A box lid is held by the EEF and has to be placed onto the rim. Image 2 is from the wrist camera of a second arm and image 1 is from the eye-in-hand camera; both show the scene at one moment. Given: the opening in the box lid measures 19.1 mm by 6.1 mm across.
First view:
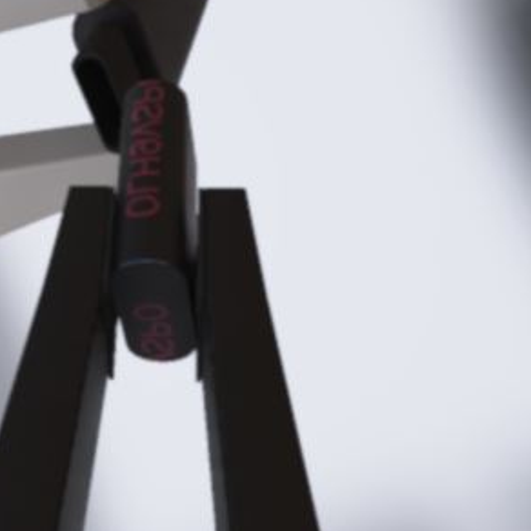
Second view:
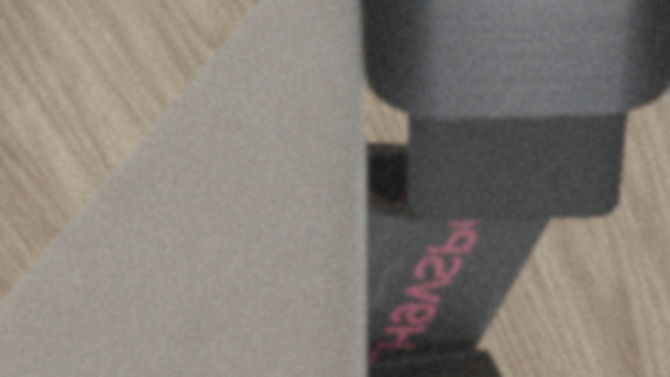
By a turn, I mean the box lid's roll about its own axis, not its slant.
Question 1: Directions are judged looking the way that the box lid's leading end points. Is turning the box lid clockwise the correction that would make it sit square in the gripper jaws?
yes
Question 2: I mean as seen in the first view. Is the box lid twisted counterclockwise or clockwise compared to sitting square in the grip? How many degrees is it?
counterclockwise, 7°
